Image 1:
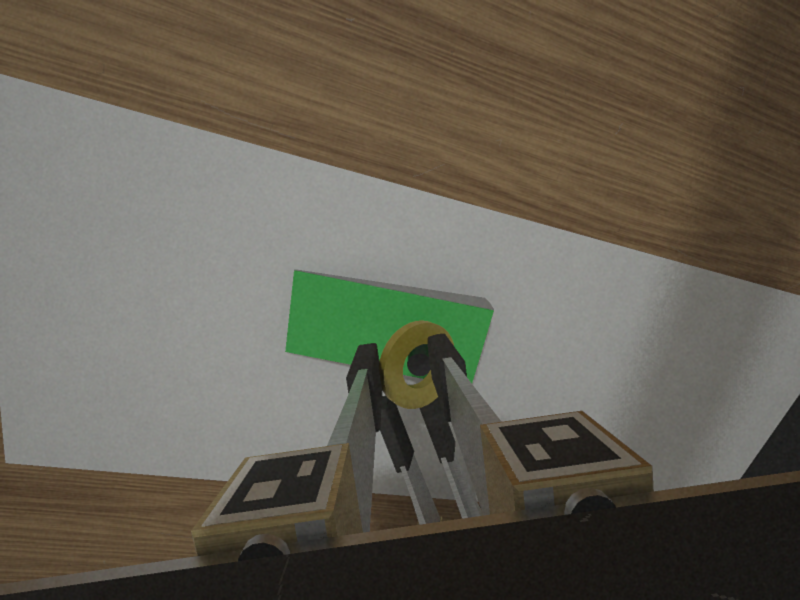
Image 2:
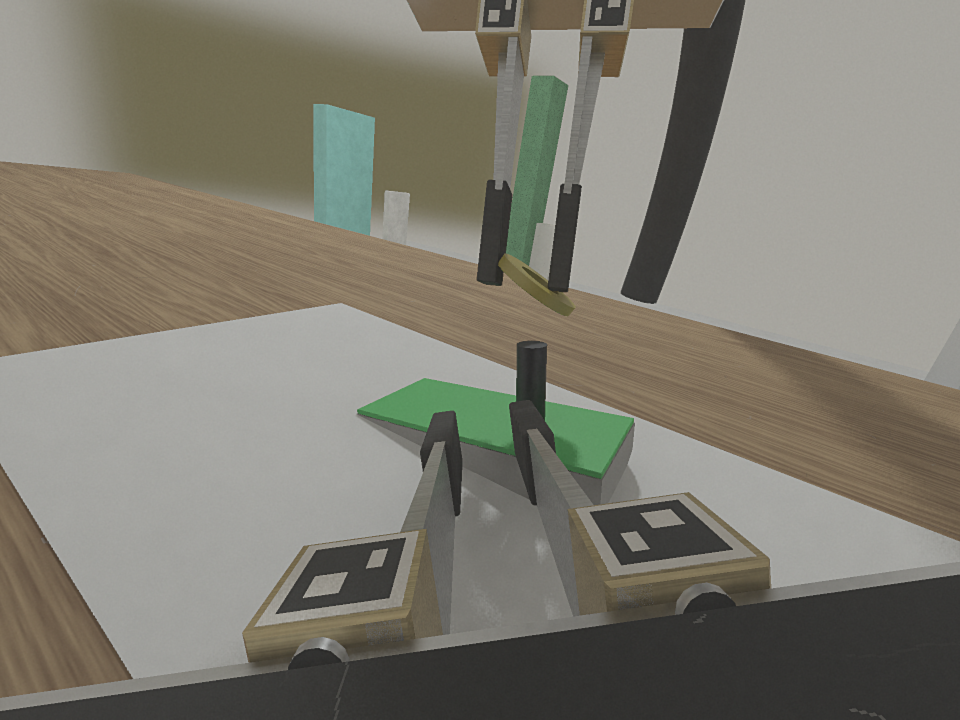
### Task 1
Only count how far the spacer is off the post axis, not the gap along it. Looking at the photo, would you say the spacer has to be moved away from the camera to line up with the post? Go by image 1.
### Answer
Yes
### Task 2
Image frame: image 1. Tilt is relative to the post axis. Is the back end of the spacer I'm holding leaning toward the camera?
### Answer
Yes.
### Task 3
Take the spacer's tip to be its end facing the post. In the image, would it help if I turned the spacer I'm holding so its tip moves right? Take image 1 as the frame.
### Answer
Yes
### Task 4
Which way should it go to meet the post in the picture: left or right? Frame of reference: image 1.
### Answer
Right
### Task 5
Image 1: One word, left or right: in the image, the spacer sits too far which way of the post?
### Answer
left
